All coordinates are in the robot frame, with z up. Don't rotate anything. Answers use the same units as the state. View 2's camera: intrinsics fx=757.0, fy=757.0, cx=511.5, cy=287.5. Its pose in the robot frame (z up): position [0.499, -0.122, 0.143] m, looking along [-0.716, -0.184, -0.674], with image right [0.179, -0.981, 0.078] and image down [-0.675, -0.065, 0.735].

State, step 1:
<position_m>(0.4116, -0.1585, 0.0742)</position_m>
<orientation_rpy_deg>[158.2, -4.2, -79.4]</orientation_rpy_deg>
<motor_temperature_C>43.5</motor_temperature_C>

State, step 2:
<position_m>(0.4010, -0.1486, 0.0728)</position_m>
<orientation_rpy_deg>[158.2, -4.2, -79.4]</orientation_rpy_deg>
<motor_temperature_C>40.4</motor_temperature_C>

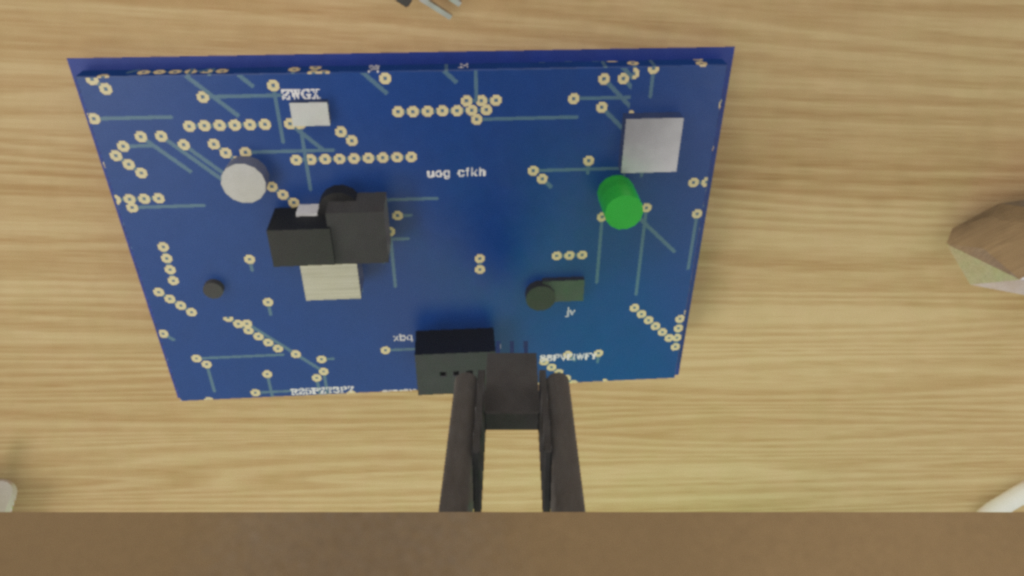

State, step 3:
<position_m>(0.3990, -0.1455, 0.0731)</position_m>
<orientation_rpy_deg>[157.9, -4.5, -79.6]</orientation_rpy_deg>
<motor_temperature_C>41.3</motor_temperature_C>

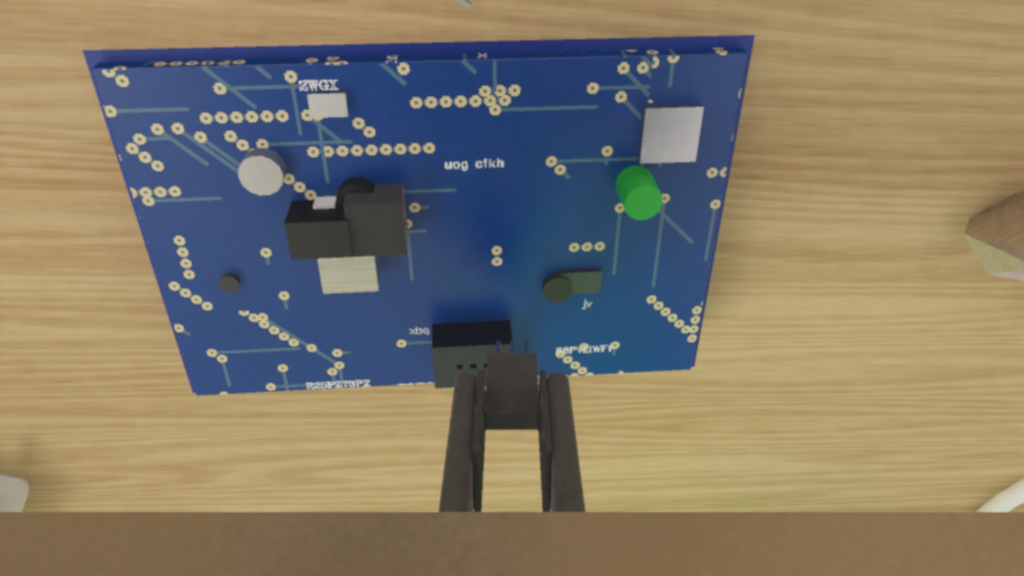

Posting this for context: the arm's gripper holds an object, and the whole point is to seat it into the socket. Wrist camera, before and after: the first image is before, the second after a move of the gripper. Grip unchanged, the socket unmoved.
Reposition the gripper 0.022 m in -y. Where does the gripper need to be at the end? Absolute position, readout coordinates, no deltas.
(0.3990, -0.1675, 0.0731)
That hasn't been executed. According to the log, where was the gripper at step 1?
(0.4116, -0.1585, 0.0742)
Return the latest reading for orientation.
[157.9, -4.5, -79.6]
